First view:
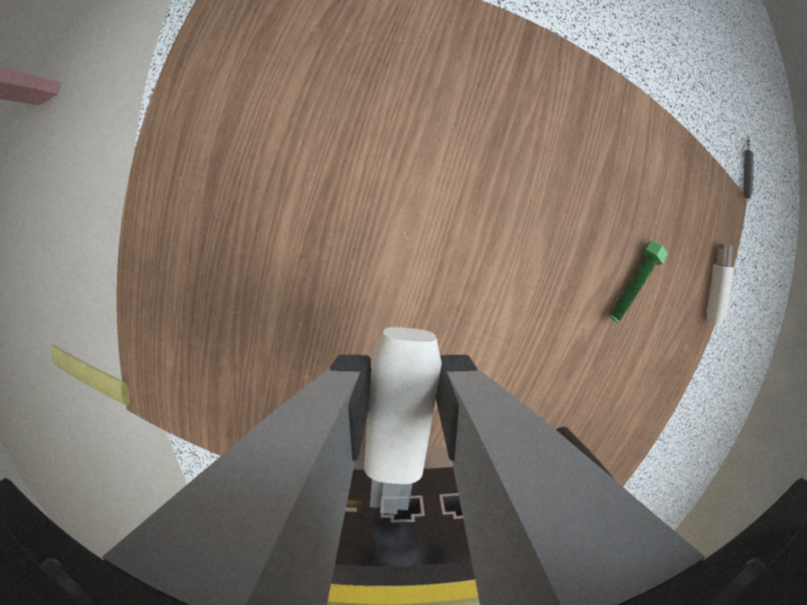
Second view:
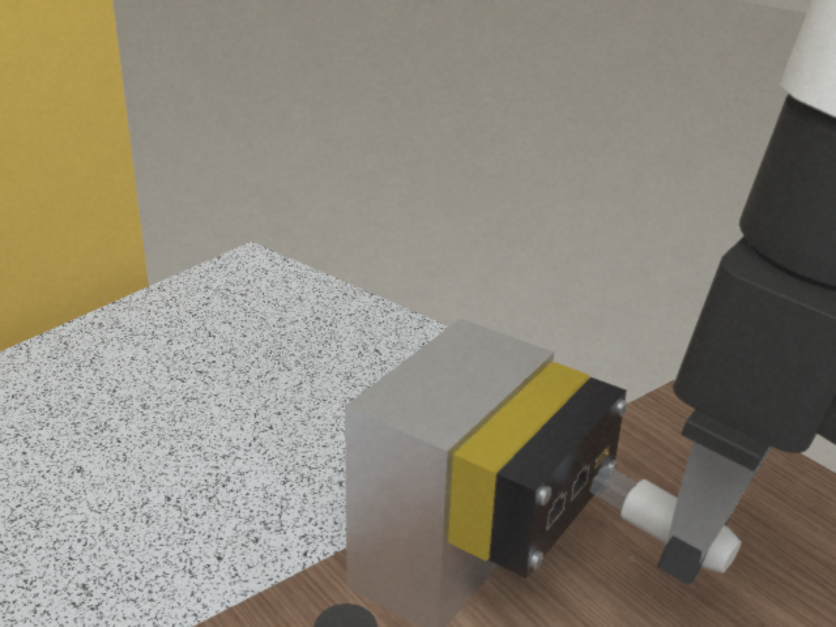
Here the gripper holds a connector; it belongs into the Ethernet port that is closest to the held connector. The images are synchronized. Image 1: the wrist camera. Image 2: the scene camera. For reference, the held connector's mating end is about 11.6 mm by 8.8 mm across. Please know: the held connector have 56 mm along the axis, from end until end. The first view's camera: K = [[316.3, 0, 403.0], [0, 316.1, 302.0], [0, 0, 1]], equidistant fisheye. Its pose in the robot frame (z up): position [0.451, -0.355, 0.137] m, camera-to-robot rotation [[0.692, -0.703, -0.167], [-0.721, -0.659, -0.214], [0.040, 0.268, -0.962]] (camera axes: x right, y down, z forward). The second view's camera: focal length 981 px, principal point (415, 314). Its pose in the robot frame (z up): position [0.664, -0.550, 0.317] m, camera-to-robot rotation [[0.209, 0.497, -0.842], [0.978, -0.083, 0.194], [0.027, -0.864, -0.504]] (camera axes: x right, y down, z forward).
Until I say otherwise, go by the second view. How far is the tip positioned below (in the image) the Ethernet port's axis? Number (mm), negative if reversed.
-4.5

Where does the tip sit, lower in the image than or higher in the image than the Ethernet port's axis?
Higher

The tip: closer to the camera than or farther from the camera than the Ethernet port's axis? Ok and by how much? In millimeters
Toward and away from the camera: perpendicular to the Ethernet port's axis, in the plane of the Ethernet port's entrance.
Farther, 1.7 mm

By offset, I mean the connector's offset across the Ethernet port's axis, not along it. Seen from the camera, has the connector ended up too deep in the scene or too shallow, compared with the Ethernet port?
Too deep

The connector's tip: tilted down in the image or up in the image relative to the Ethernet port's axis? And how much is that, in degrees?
Up, 8°

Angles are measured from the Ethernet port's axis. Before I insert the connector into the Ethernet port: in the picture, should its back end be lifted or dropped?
Lifted

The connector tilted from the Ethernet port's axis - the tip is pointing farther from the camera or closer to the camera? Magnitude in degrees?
Farther, 1°

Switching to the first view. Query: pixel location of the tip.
(389, 501)

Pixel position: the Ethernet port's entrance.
(402, 506)

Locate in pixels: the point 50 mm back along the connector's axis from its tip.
(406, 358)

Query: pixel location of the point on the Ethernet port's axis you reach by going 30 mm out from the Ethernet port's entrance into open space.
(402, 442)

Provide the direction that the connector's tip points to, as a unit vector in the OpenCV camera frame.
[-0.11, 0.98, 0.18]

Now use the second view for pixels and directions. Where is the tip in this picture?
(598, 478)

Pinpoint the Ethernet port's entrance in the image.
(580, 483)

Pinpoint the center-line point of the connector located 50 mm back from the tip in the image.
(715, 547)

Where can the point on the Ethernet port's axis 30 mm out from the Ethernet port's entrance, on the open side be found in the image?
(652, 513)

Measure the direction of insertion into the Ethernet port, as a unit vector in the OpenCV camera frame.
[-0.82, -0.30, 0.48]

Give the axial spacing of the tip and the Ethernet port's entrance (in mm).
5.7 mm

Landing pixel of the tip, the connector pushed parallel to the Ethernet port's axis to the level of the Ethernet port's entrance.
(585, 472)

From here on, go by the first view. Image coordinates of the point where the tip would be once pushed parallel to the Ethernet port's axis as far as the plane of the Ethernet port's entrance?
(389, 511)

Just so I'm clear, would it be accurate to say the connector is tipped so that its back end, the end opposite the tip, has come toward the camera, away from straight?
No

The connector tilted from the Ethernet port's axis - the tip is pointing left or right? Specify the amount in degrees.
Left, 6°

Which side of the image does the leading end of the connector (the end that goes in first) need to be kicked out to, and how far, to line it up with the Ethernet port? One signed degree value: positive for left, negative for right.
-6°
